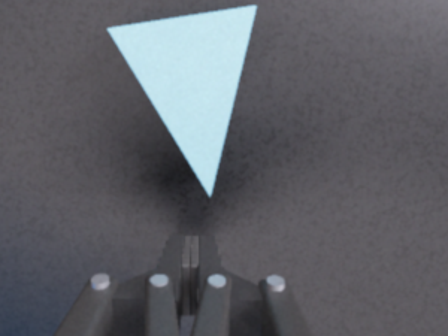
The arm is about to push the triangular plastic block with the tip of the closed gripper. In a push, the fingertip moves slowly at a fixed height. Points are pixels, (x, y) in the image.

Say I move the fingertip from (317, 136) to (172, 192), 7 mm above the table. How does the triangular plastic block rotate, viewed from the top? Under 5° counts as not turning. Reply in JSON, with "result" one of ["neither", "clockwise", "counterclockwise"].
{"result": "clockwise"}
